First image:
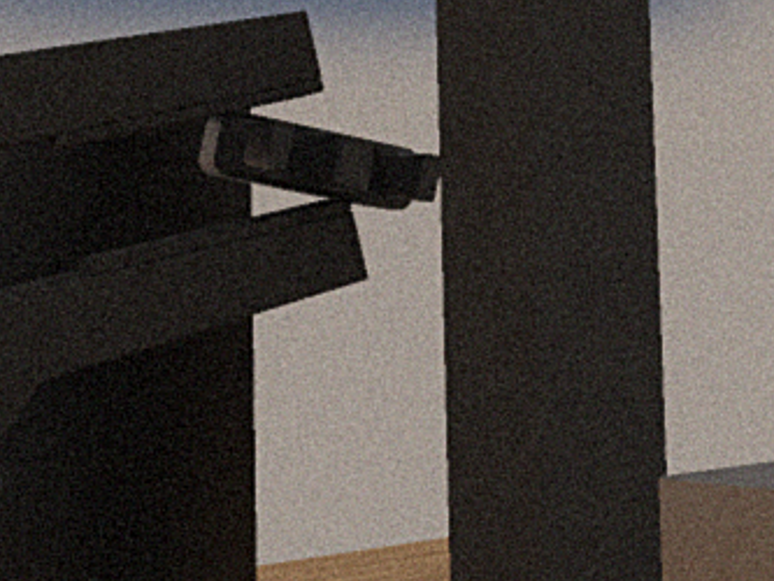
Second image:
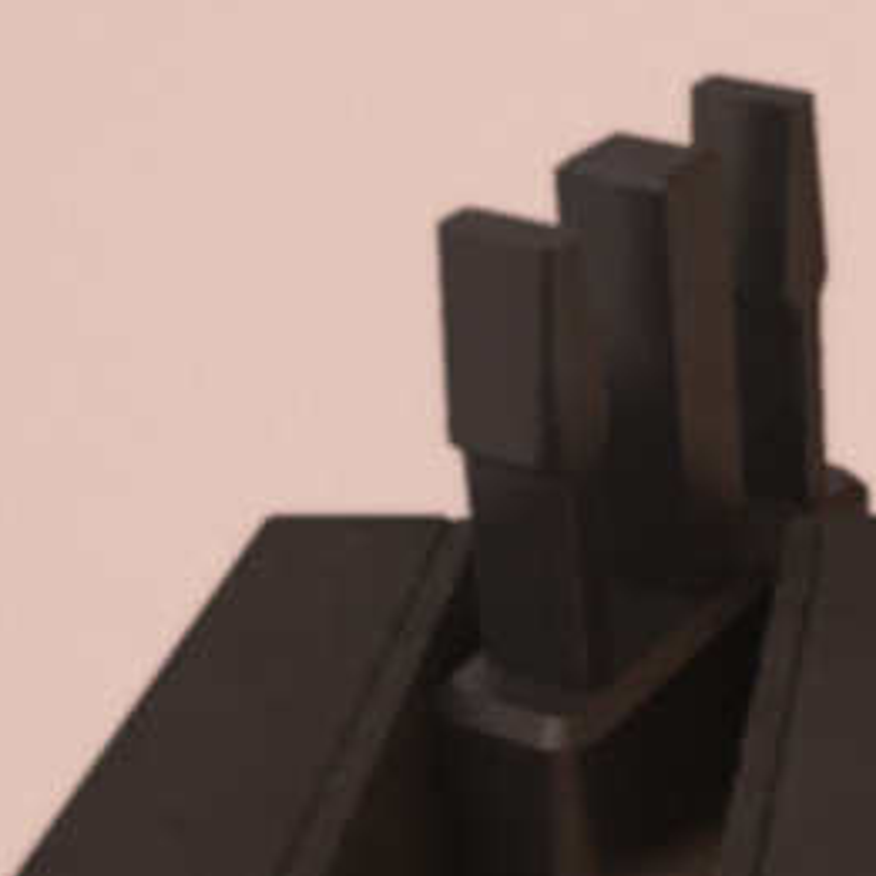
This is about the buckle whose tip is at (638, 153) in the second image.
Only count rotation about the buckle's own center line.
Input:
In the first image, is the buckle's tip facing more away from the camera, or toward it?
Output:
Toward
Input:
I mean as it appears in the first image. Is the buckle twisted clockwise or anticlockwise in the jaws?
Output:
Clockwise
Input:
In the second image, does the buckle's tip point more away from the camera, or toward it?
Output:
Toward
